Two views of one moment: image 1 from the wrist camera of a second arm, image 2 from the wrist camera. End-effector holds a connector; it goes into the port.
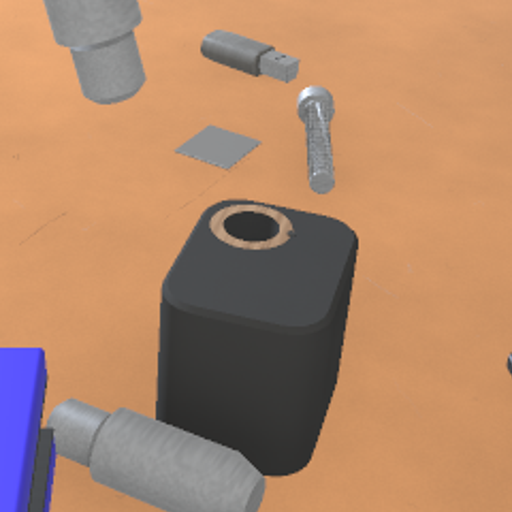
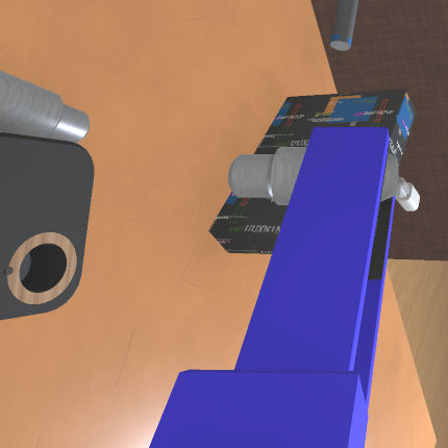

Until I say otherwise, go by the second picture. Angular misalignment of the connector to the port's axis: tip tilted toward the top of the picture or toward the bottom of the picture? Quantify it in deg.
down, 1 degree
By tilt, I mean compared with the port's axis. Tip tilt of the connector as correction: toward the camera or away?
As correction, the tip should be tilted 16° away from the camera.
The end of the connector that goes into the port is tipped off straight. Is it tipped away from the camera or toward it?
toward
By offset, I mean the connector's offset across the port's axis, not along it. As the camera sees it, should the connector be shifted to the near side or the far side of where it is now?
the near side
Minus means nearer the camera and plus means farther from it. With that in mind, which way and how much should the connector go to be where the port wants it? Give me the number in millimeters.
-23.3 mm
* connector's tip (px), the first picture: [116, 94]
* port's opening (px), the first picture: [251, 226]
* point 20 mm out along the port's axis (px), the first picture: [258, 148]
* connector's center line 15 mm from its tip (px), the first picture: [97, 24]
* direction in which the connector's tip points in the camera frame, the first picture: [0.23, 0.84, 0.49]
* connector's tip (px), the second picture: [234, 175]
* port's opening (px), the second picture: [43, 267]
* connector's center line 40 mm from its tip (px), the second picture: [368, 176]
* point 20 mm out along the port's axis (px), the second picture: [100, 270]
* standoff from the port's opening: 0.0404 m
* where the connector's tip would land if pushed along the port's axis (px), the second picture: [128, 177]
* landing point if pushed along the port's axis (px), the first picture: [113, 265]
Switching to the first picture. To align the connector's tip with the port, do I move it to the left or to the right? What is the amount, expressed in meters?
right, 0.0297 m
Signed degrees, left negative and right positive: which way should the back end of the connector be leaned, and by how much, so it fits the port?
+16°
